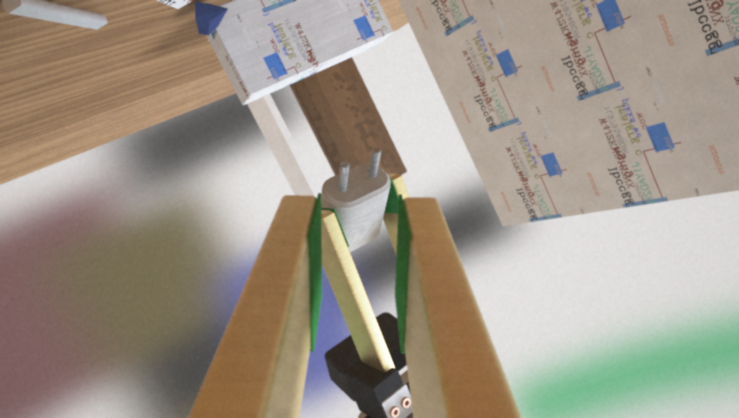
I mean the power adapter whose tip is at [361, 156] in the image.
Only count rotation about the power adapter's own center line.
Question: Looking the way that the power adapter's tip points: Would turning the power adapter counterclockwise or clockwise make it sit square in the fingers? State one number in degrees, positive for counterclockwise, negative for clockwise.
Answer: -3.0

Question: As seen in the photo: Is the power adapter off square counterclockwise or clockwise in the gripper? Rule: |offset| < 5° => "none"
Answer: none
